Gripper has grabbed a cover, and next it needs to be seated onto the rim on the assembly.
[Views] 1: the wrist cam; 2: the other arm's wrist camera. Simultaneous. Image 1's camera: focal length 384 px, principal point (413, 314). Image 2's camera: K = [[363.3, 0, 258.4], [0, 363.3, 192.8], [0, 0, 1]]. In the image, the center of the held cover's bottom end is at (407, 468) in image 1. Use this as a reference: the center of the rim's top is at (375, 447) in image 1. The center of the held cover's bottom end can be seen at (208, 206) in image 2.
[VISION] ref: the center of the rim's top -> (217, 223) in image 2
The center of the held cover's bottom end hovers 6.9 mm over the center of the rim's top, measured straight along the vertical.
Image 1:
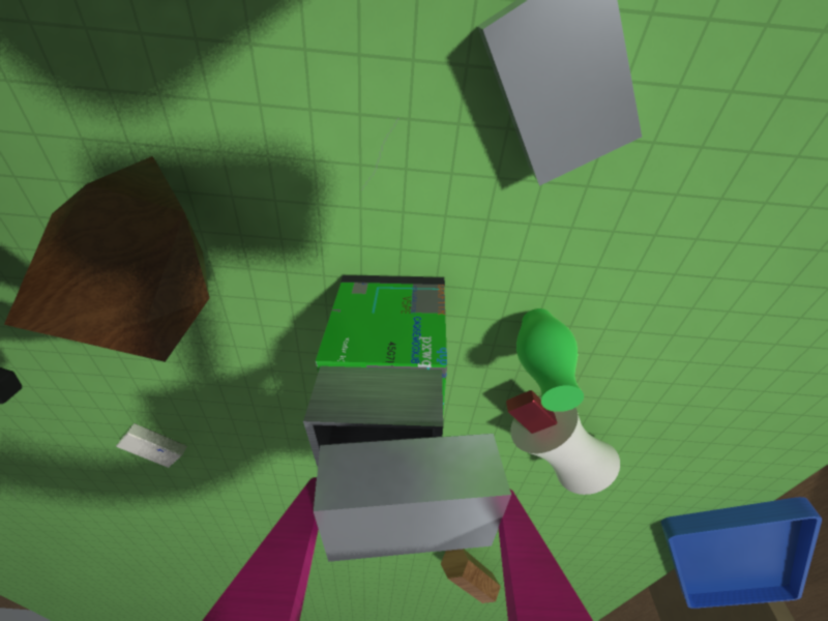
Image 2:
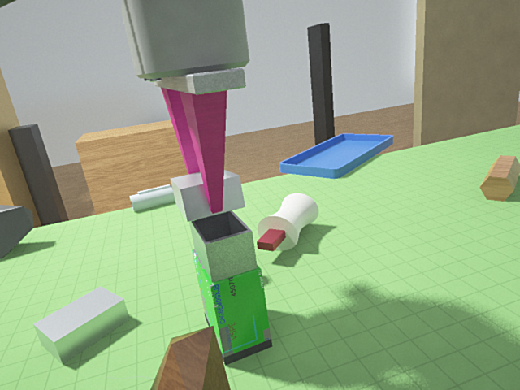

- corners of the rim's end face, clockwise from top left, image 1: (303, 421), (443, 426), (439, 471), (317, 466)
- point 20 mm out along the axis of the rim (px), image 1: (366, 519)
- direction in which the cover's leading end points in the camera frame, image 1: [-0.10, -0.63, 0.77]
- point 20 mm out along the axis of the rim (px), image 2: (211, 187)
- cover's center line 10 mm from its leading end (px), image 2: (204, 188)
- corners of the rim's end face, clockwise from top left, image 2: (188, 216), (228, 206), (252, 230), (204, 244)
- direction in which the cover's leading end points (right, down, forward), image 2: [0.17, 0.96, 0.22]
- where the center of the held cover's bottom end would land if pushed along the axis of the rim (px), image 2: (210, 217)
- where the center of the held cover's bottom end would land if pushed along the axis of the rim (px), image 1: (408, 446)
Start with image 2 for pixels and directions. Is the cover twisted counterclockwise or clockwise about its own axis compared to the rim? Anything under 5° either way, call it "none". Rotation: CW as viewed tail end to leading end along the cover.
none
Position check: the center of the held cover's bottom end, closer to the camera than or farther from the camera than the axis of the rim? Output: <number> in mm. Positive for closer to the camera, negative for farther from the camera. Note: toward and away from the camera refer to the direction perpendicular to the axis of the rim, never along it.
-9
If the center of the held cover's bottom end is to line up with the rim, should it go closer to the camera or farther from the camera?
closer
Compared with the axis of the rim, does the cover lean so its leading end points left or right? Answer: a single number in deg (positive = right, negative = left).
+1.8
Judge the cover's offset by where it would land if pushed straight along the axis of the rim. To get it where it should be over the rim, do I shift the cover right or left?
right
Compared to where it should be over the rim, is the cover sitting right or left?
left
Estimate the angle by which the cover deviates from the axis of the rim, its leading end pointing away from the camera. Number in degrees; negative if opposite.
-7.7
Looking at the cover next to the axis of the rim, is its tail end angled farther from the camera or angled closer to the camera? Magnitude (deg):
farther, 7.7°
